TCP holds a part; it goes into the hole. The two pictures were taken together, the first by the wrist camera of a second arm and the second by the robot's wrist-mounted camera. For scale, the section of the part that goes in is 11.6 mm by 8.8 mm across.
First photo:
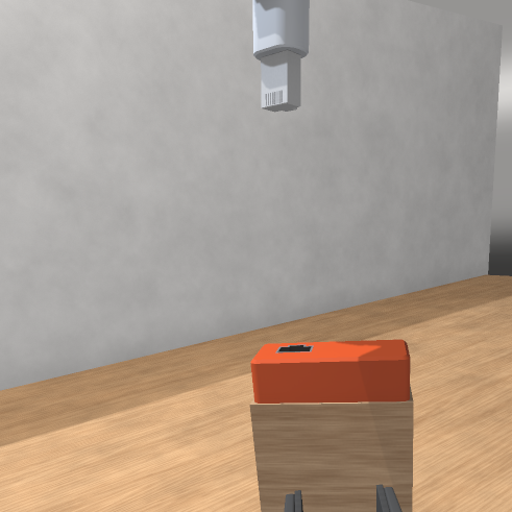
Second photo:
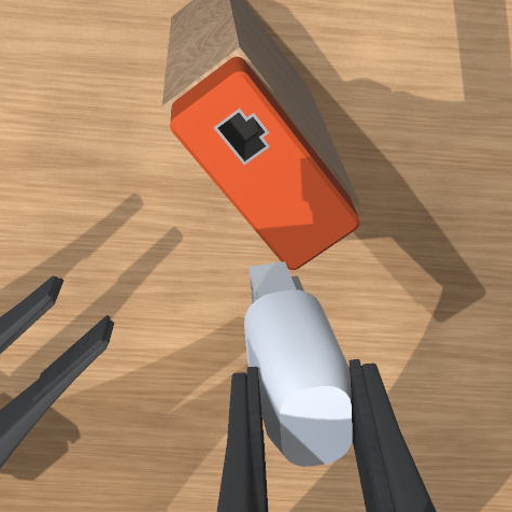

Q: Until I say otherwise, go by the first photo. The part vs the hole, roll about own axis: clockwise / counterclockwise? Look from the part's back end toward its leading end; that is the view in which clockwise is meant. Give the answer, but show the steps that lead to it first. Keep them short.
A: Across its leading end, its midline runs from (268, 110) to (294, 105)
Matched to the hole, that would run from (263, 108) to (298, 107)
So it's rolled about 32° clockwise
Answer: Clockwise

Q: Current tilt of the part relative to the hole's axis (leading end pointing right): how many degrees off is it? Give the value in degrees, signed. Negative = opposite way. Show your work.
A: Leading end at (280, 107)
20 mm back along its center line: (280, 37)
If it were straight, that would be at (275, 36)
The difference has a component of 4.9 px right
At about 3.13 px/mm, that's 4.9 / 3.13 = 1.6 mm
Its back end leans asin(1.6 / 20) = 5° that way, so its leading end points left
Answer: -5

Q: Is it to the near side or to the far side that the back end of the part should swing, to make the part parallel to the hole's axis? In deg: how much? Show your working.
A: If it were straight, the part would be seen about 99° from end-on
It's seen about 102° from end-on
Its back end leans 102 - 99 = 3° to the far side, so its leading end points to the near side
Answer: Near side, 3 degrees

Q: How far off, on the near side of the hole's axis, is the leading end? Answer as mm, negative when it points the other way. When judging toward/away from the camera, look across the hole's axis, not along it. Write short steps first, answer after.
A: The first photo: leading end at (280, 107), hole at (294, 349)
The second photo: leading end at (268, 291), hole at (241, 137)
Let g be the gap along the axis, d the offset away from the first photo's camera, and s the offset to the right in the first photo
s ≈ 1.0 mm
In the first photo it looks 79.9 mm out along the axis: 0.97 g + 0.25 d = 79.9
In the second photo it looks 0.5 mm across the axis (right is positive): 0.79 d + 0.61 s = 0.5
Solving: g = 82.4 mm, d = -0.1 mm
Answer: 0.1
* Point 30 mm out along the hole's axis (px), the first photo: (289, 270)
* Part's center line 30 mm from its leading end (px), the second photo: (303, 389)
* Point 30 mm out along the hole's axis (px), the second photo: (248, 179)
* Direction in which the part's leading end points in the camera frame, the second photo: [-0.13, -0.43, 0.90]
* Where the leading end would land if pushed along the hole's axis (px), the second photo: (244, 139)
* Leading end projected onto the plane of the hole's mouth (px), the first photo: (297, 349)
